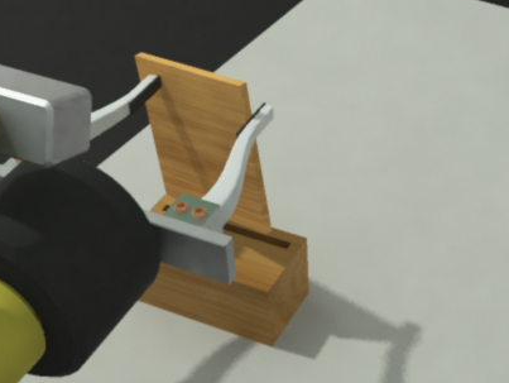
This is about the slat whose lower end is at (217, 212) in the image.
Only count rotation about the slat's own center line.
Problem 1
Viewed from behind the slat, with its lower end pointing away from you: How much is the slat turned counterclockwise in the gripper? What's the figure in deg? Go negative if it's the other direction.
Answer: -16

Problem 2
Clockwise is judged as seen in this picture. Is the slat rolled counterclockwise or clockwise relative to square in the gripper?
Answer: clockwise

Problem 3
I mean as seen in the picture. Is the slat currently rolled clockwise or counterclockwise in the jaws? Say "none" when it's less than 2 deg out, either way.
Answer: clockwise
